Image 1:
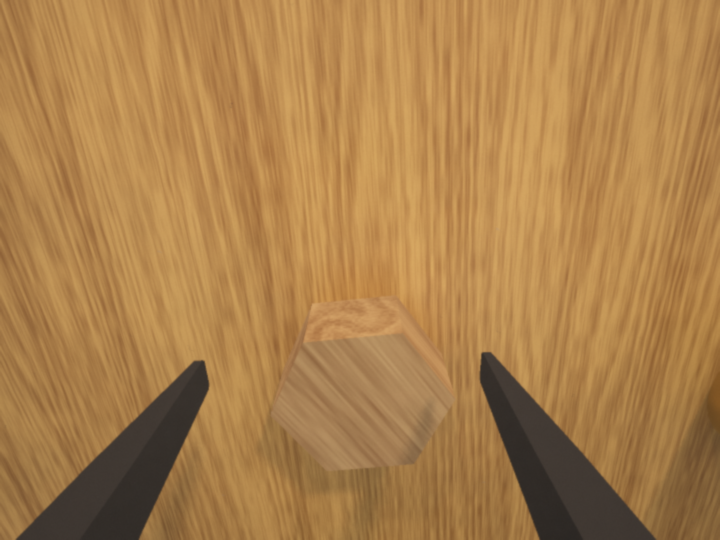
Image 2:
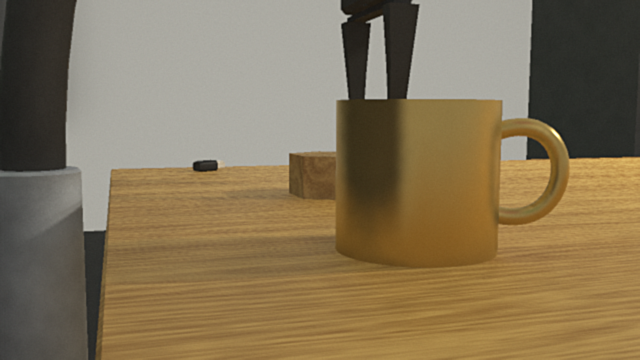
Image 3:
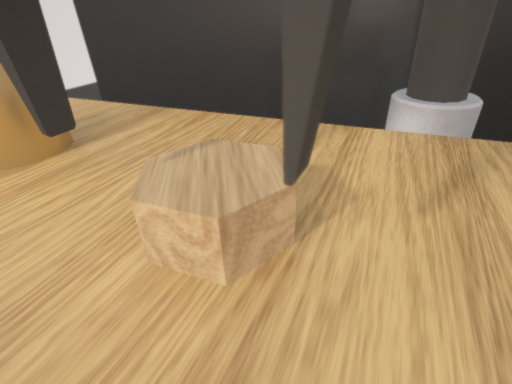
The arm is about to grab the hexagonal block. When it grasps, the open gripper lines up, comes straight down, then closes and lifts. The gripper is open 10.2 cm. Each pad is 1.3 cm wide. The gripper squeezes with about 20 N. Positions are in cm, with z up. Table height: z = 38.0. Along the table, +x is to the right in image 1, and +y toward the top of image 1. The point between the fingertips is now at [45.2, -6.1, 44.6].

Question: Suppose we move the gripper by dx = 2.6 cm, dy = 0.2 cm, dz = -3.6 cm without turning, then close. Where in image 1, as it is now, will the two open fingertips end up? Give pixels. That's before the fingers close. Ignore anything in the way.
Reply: [290, 322] and [517, 315]

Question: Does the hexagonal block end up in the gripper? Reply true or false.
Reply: false

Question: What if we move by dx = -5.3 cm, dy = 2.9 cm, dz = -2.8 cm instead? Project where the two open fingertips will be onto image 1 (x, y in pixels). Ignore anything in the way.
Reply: [90, 273] and [339, 265]

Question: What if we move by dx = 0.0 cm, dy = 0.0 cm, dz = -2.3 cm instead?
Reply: [225, 339] and [465, 332]
